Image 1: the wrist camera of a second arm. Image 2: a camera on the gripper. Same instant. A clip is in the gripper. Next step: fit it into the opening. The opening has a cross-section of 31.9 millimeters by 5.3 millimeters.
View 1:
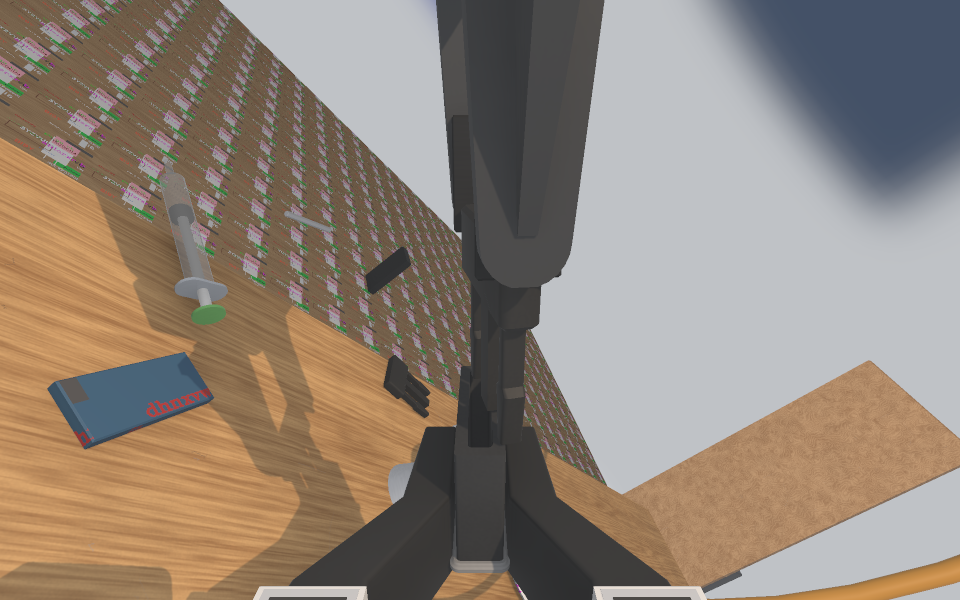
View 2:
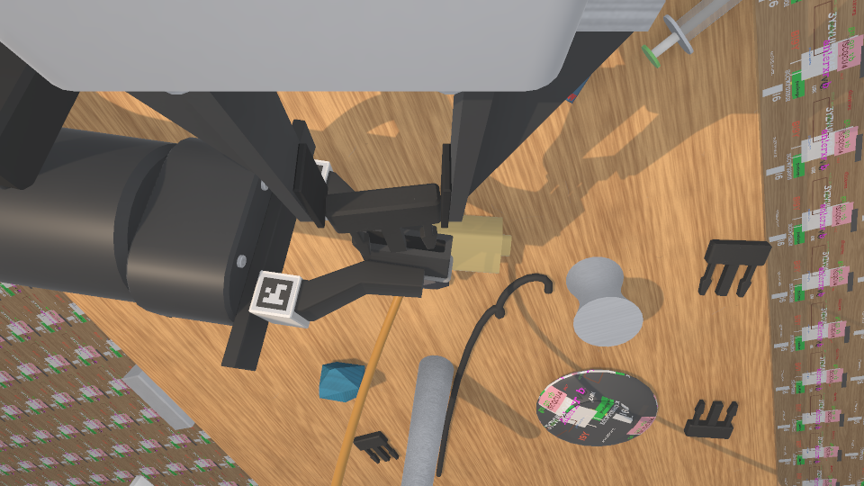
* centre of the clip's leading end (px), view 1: (493, 403)
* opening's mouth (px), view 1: (479, 403)
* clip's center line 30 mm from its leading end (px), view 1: (495, 281)
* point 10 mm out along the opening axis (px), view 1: (479, 365)
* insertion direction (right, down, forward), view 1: [0.00, 0.94, 0.34]
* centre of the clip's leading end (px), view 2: (398, 246)
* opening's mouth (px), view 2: (405, 241)
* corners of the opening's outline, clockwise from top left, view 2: (366, 229), (446, 240), (444, 253), (364, 242)
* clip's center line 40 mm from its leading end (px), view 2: (382, 202)
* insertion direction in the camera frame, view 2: [0.00, 0.33, 0.94]
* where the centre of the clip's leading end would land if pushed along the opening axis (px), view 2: (398, 248)
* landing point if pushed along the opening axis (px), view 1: (493, 408)
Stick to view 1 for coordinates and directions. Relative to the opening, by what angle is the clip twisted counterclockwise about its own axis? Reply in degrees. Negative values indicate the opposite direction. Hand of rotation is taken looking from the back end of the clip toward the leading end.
13
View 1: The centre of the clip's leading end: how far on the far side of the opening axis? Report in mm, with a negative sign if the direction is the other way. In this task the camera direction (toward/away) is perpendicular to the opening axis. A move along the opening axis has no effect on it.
-2.0
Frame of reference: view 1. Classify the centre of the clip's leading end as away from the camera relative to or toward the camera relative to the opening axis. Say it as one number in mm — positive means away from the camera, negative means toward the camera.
-2.0
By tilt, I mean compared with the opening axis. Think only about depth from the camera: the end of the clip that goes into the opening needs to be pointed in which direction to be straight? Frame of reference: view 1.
Toward the camera
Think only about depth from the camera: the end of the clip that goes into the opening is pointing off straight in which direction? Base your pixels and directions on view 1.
Away from the camera
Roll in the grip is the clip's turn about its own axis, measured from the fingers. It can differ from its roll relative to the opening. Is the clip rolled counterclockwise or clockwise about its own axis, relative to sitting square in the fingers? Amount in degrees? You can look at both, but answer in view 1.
counterclockwise, 5°
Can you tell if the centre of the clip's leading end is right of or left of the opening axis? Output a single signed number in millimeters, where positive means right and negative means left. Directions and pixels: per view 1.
3.2
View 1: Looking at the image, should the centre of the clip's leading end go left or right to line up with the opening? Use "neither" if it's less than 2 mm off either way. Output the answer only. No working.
left
